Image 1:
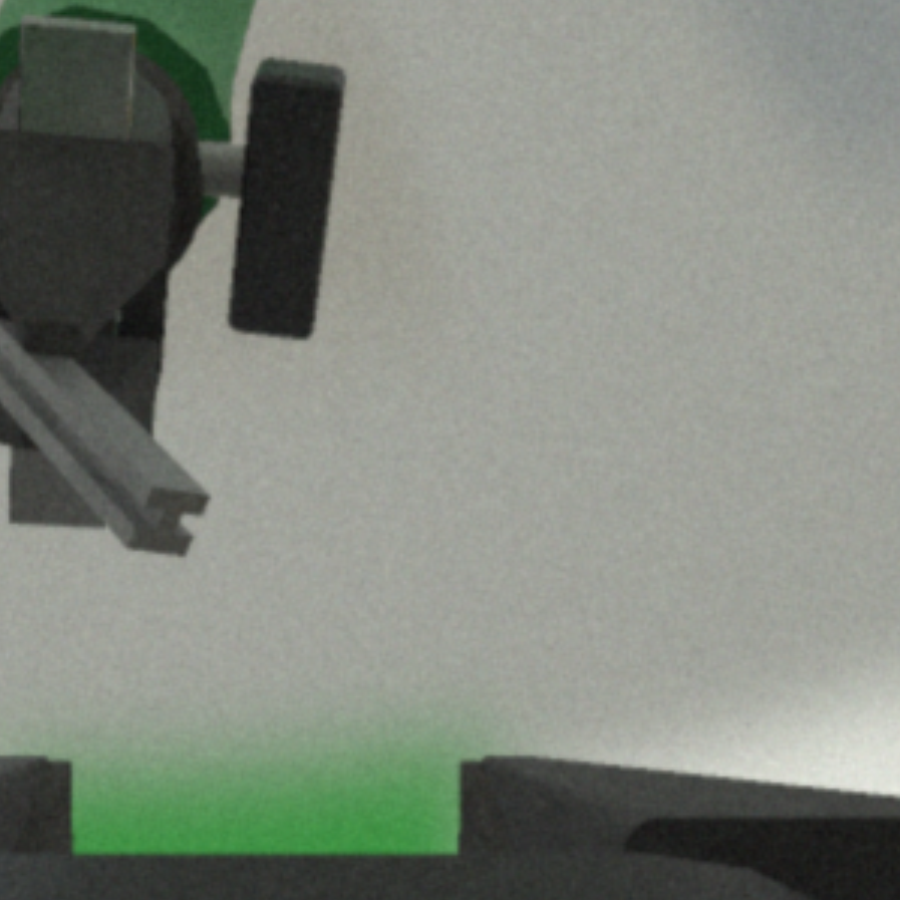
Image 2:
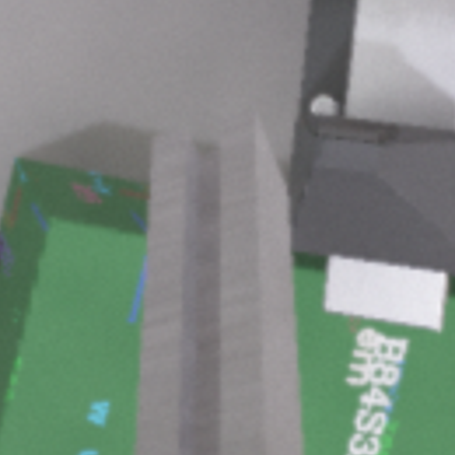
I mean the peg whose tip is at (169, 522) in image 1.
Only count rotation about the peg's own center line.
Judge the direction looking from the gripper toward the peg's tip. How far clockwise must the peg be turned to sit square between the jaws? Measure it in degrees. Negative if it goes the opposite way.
19.4
